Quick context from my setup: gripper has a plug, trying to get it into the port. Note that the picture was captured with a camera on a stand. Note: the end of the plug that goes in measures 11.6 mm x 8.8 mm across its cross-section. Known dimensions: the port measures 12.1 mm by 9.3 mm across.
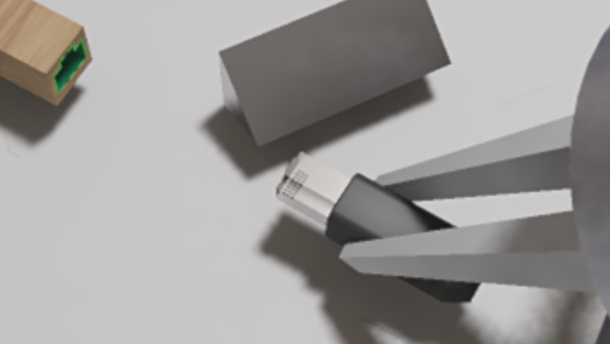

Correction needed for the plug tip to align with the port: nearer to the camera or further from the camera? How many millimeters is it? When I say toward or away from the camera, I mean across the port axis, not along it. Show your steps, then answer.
Tip at (287, 174), port at (70, 66)
Gap along the axis ≈ 64.5 mm
Pushed straight in, it lands at (70, 61)
Its miss has a component of 2.5 px nearer to the camera
Scale that way ≈ 1.67 px/mm
Offset = 2.5 / 1.67 = 1.5 mm
Answer: Further, 1.5 mm
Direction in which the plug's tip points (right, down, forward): [-0.86, -0.48, 0.15]
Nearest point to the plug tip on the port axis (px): (286, 179)
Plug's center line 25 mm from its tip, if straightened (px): (376, 221)
